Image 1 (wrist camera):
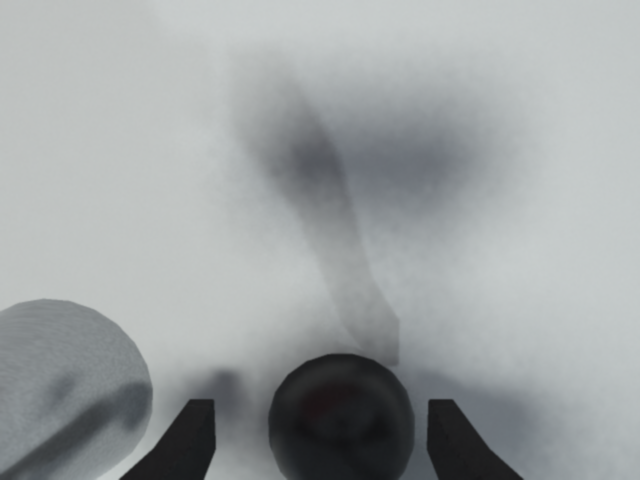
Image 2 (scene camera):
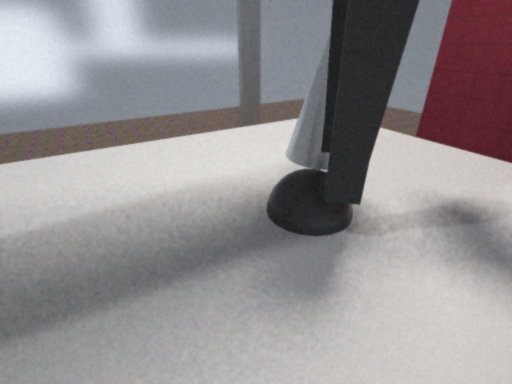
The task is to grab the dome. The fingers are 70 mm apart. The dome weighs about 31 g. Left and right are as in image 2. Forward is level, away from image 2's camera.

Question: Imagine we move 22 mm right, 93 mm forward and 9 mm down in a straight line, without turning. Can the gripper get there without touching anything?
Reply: No
